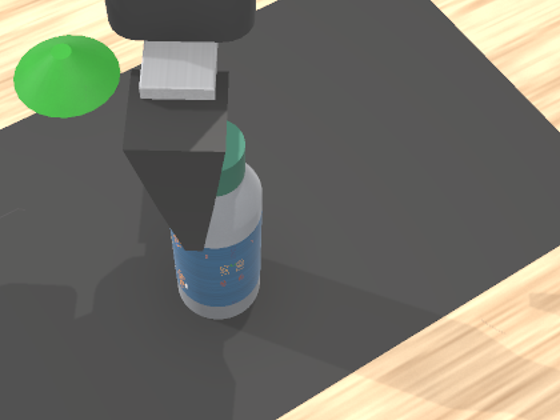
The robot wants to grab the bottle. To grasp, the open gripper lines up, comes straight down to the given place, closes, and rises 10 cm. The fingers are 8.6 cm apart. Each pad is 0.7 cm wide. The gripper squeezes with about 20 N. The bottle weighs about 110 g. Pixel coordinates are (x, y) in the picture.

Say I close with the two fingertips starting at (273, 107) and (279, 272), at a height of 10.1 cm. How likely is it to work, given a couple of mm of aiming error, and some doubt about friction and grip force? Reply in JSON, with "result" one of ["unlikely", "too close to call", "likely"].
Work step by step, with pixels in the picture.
Way in: clear.
Between the pads: nothing. They close 0.8 cm to the side of it.
Answer: {"result": "unlikely"}
